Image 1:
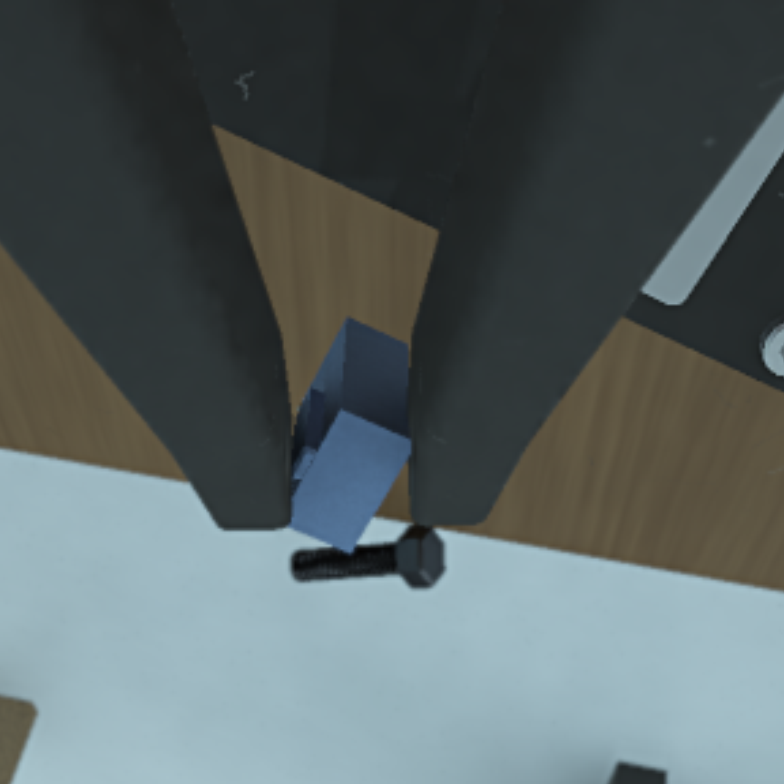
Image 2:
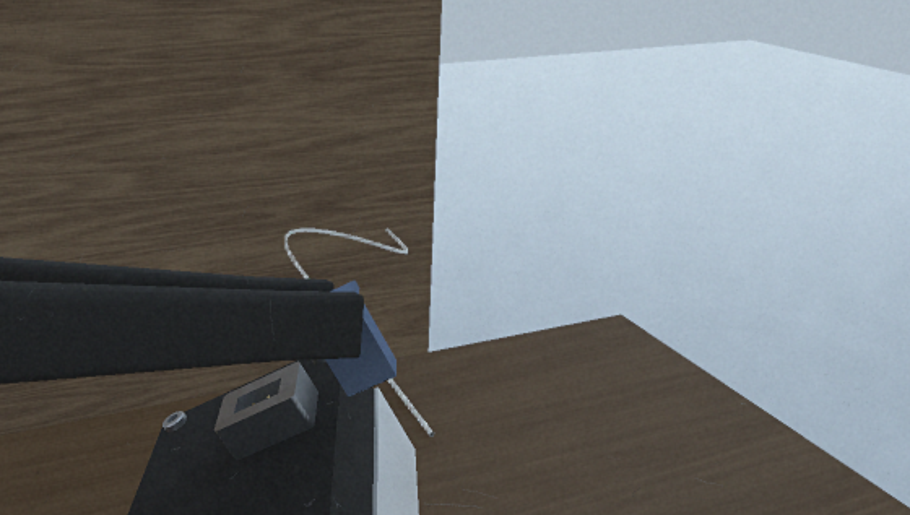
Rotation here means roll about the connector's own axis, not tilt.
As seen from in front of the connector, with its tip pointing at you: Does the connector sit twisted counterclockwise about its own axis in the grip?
yes
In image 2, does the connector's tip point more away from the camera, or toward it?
away
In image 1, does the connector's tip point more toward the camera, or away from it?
away
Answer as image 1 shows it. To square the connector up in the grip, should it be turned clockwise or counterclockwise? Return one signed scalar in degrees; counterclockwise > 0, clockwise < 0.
27
